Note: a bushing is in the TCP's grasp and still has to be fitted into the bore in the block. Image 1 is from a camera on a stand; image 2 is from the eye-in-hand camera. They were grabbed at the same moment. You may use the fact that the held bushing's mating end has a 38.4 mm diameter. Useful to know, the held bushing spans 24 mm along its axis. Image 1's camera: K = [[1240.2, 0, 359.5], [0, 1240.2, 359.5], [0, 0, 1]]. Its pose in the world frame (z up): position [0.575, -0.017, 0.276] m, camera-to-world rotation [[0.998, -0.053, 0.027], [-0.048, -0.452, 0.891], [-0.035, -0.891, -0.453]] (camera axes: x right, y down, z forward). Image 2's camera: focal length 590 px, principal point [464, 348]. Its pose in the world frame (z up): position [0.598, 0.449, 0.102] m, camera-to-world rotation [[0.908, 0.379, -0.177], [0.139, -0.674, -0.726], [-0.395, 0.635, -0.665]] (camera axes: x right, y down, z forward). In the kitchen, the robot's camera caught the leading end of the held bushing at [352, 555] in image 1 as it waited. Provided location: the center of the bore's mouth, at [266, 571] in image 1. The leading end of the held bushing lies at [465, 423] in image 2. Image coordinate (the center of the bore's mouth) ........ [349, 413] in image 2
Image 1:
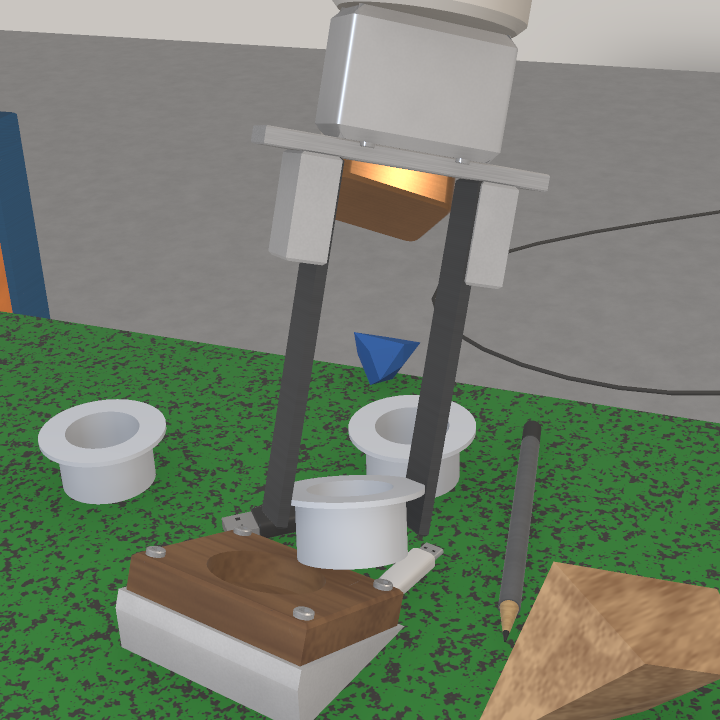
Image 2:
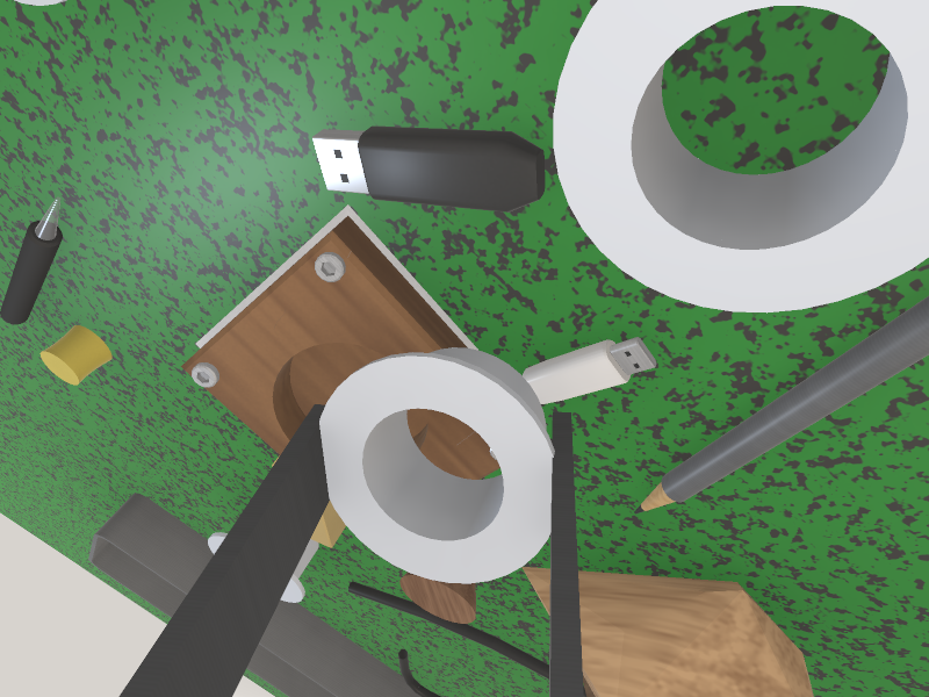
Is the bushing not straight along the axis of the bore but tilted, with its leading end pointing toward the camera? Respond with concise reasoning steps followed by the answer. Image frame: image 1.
If it were straight, the bushing would be seen about 72° from end-on
It's seen about 77° from end-on
Its tail end leans 77 - 72 = 5° away from the camera, so its leading end points toward the camera
Answer: yes

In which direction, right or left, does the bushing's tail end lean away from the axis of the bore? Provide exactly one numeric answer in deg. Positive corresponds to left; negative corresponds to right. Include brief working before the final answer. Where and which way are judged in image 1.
Leading end at [352, 555]
20 mm back along its center line: [350, 498]
If it were straight, that would be at [362, 500]
The difference has a component of 12.4 px left
At about 2.9 px/mm, that's 12.4 / 2.9 = 4.3 mm
Its tail end leans asin(4.3 / 20) = 12° that way, so its leading end points right
Answer: 12

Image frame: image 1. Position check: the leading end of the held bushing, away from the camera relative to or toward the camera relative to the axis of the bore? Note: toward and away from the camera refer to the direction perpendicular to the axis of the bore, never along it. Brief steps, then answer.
Image 1: leading end at [352, 555], bore at [266, 571]
Image 2: leading end at [465, 423], bore at [349, 413]
Let g be the gap along the axis, d the offset away from image 1's camera, and s the offset to the right in image 1
s ≈ 27.9 mm
In image 1 it looks 10.2 mm out along the axis: 0.95 g + 0.32 d - 0.01 s = 10.2
In image 2 it looks -9.5 mm out along the axis: 0.63 g - 0.77 d - 0.13 s = -9.5
Solving: g = 6.6 mm, d = 13.1 mm
Answer: away
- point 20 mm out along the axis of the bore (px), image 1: [276, 515]
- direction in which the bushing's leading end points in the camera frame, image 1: [0.04, 1.00, 0.08]
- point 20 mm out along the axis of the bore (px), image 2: [323, 463]
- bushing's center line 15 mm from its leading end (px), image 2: [445, 455]
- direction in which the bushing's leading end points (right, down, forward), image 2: [0.30, -0.33, 0.89]
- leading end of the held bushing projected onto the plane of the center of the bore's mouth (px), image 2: [469, 408]
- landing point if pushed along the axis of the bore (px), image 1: [349, 573]

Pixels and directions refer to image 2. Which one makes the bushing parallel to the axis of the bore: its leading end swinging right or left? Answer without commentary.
left

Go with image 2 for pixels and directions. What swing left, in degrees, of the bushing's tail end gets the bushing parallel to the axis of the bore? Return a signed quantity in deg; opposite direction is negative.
-12
